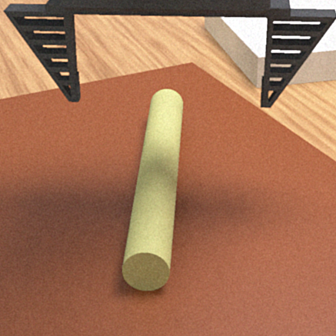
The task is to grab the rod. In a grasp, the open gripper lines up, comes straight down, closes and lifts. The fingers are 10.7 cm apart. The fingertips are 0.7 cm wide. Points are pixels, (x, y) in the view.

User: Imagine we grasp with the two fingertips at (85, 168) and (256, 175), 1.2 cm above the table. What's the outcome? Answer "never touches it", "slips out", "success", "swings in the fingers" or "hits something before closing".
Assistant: success
